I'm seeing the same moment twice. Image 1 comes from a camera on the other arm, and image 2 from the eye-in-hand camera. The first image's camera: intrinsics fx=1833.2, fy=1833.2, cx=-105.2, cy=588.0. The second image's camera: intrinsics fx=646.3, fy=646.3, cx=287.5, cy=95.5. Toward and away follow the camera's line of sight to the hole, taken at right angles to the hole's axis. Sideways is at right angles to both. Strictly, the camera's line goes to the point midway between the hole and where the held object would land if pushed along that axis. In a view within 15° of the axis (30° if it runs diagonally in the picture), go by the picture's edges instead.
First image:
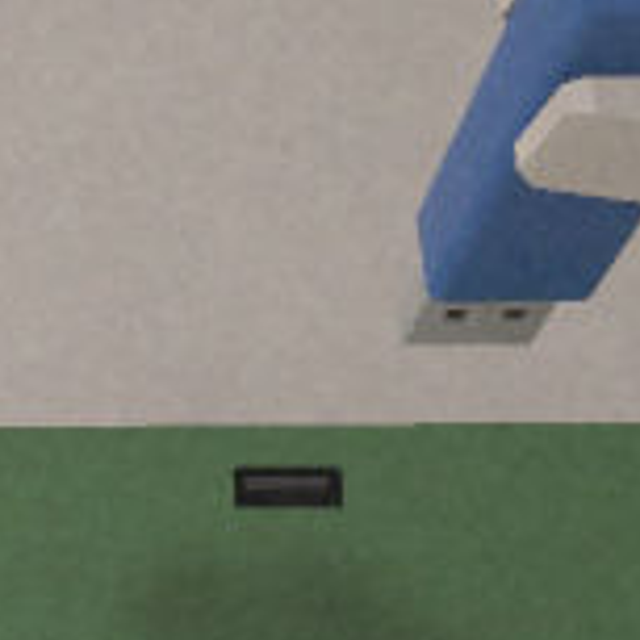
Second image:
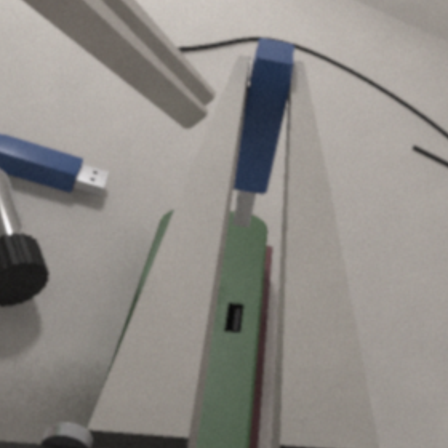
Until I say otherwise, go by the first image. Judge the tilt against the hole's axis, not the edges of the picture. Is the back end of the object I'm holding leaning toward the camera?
No.
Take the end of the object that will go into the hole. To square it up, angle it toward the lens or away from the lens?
Away from the lens
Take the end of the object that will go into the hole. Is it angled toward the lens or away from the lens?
Toward the lens
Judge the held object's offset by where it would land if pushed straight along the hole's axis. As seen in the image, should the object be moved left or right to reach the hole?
Left
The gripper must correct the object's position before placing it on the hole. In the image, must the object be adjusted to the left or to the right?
To the left
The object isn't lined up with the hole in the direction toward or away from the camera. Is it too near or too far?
Too far
